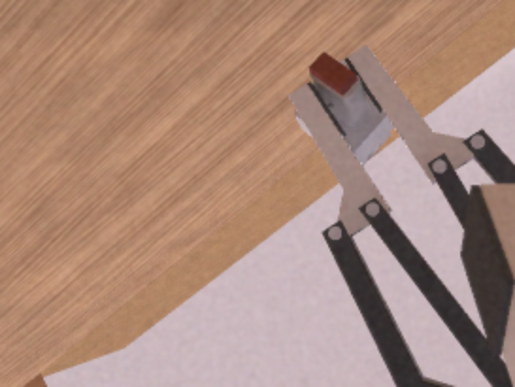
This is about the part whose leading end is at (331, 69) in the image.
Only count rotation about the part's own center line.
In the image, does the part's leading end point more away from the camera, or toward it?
Toward
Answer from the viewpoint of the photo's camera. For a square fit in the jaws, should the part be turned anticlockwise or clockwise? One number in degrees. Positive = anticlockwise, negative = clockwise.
-19
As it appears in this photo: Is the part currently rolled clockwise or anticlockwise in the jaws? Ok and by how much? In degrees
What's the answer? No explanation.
19 degrees anticlockwise
